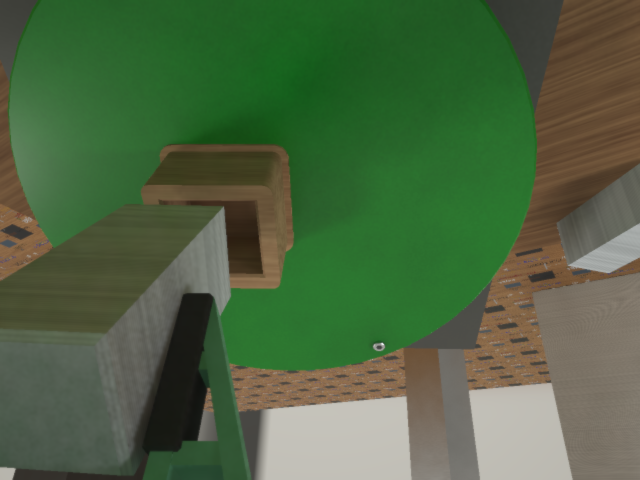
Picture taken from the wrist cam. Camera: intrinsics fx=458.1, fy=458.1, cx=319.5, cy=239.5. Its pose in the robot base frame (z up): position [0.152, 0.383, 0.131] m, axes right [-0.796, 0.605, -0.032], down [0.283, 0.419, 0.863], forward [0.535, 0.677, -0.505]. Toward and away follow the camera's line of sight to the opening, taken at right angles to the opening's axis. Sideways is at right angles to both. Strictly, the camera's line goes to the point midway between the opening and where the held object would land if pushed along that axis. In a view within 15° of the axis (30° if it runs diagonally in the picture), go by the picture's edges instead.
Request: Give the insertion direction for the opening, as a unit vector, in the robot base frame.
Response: [0.24, 0.34, -0.91]
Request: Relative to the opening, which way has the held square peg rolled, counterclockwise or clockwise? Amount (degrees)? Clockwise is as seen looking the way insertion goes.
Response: 0°
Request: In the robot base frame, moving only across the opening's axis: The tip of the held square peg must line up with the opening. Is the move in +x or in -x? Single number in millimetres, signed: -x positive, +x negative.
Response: 2.3
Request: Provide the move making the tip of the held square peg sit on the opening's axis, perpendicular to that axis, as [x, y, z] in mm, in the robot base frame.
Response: [-2.3, 6.4, 1.8]
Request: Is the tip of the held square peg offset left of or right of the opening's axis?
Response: left
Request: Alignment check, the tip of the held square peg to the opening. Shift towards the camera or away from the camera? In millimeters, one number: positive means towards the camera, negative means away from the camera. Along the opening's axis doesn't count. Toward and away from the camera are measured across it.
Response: -1.2
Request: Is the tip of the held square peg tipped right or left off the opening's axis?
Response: right
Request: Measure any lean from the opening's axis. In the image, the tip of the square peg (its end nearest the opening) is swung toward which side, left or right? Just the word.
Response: right
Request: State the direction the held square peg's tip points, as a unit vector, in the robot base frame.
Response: [0.33, 0.52, -0.78]
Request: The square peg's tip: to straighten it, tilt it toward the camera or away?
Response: Toward, by 11°.
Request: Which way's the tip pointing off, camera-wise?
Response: Away from the camera.
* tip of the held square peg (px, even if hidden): [181, 249]
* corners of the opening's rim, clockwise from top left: [161, 201], [254, 202], [262, 275], [179, 274]
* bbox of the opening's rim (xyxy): [161, 201, 262, 275]
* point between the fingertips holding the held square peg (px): [122, 306]
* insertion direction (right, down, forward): [0.04, -0.57, 0.82]
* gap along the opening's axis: 10.3 mm
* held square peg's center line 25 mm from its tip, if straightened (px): [147, 318]
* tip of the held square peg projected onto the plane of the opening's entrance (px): [192, 227]
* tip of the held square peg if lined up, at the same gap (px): [205, 263]
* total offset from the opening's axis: 7.0 mm
